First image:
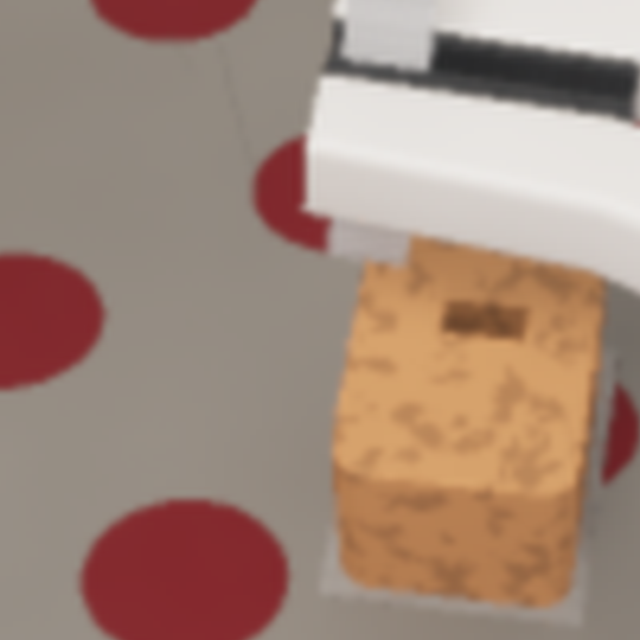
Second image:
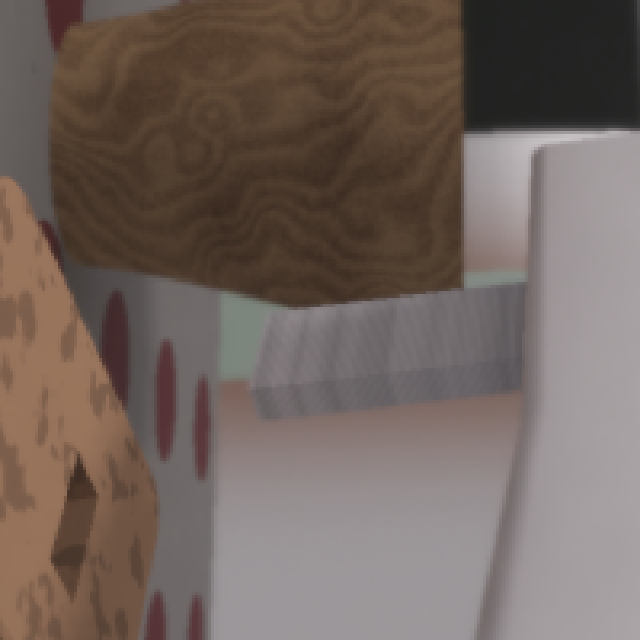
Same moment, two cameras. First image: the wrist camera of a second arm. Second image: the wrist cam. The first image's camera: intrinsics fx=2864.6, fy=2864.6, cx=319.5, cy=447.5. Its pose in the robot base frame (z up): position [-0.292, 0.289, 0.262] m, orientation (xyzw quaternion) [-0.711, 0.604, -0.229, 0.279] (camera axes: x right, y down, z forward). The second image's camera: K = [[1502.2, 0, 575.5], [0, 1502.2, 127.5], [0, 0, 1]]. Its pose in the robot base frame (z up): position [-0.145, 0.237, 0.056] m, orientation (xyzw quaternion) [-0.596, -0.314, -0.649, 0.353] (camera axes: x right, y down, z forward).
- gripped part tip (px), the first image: (369, 247)
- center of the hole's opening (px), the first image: (485, 320)
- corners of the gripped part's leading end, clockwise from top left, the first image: (334, 229), (409, 241), (405, 266), (329, 254)
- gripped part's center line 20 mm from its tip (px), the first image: (379, 139)
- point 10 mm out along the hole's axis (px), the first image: (485, 270)
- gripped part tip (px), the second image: (263, 366)
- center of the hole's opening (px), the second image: (75, 526)
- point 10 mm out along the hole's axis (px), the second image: (215, 502)
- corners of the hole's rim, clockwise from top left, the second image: (77, 453), (98, 496), (73, 603), (49, 559)
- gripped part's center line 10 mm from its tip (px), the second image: (391, 351)
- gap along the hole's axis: 12.3 mm
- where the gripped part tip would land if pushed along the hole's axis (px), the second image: (106, 394)
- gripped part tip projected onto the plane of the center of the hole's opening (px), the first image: (372, 310)
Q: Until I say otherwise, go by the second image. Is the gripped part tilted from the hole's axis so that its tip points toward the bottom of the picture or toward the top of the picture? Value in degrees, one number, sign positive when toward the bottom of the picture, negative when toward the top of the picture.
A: -3
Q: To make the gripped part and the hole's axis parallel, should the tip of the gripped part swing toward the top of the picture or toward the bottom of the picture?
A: down
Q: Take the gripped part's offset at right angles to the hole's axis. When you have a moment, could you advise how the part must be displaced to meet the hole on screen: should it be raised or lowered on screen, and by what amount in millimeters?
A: Lowered, 9.0 mm
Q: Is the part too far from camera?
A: Yes
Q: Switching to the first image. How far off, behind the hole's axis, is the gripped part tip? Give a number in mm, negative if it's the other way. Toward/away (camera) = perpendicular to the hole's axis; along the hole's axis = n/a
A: +1.7
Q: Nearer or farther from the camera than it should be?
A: farther
